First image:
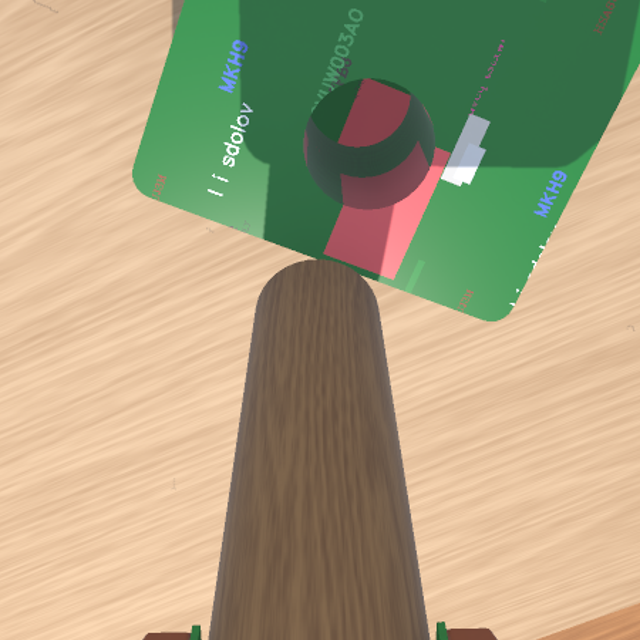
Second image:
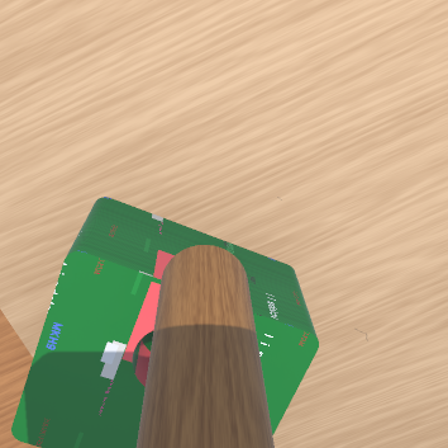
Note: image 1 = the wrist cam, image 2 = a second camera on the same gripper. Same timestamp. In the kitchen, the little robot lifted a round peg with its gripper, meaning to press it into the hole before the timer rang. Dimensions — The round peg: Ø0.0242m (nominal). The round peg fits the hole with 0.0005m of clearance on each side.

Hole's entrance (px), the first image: (369, 146)
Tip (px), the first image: (317, 317)
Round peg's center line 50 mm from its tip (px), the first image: (318, 454)
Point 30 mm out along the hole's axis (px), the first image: (378, 190)
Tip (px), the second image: (204, 286)
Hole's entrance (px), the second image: (172, 362)
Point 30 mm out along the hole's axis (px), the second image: (168, 417)
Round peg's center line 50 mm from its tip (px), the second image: (205, 379)
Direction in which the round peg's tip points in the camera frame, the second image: [-0.03, -0.44, 0.90]
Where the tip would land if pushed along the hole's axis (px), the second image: (204, 270)
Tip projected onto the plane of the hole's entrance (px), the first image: (317, 295)
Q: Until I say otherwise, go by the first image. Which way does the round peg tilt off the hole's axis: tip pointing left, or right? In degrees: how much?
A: 0°
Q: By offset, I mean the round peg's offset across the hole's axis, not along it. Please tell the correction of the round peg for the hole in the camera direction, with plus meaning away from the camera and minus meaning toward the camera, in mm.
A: -29.8 mm
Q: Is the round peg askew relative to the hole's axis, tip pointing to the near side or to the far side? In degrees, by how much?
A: 0°
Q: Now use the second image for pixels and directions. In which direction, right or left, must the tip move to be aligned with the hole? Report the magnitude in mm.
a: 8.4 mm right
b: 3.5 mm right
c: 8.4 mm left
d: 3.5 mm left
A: c
